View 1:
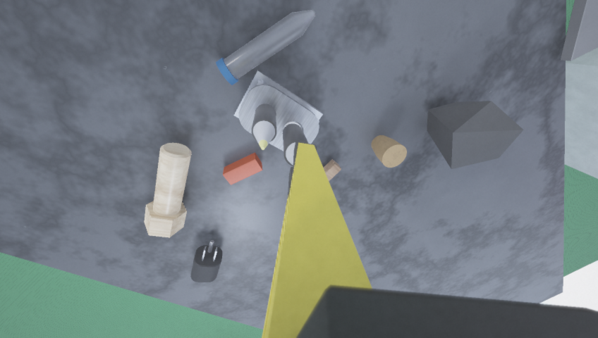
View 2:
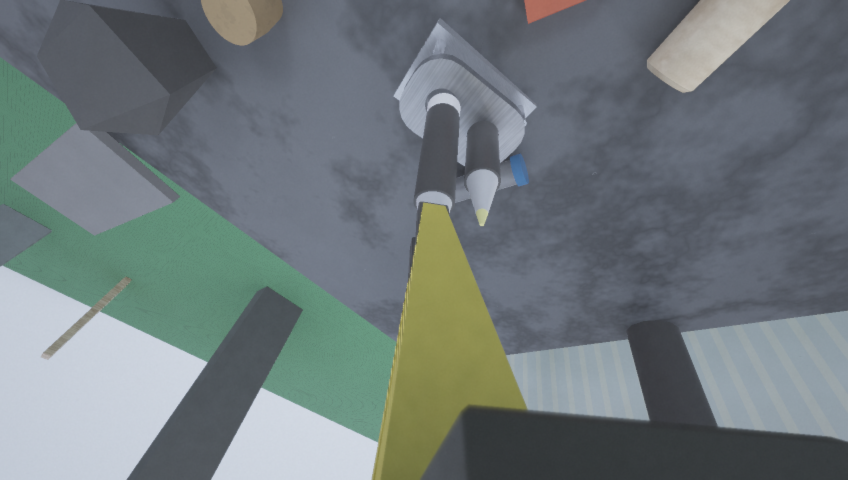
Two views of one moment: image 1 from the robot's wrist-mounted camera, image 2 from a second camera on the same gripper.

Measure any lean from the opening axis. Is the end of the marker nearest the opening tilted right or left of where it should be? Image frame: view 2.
left
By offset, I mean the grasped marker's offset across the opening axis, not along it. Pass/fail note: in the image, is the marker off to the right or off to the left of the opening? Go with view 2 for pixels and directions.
Off to the right
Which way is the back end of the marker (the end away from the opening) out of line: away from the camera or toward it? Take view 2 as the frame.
Away from the camera
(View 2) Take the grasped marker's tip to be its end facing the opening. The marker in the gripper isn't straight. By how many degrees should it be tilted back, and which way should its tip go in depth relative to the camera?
8°, tip away from the camera
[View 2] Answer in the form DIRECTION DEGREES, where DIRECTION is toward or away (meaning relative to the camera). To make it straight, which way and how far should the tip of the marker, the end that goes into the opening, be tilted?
away 8
